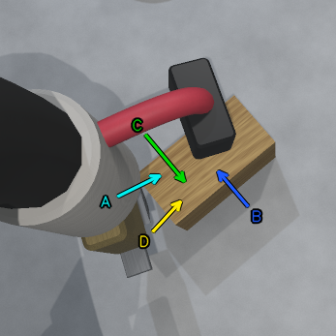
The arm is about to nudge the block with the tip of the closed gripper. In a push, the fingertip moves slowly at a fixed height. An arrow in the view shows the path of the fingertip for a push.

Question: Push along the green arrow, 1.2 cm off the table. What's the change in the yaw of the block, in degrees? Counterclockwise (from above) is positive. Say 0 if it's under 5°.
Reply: 35
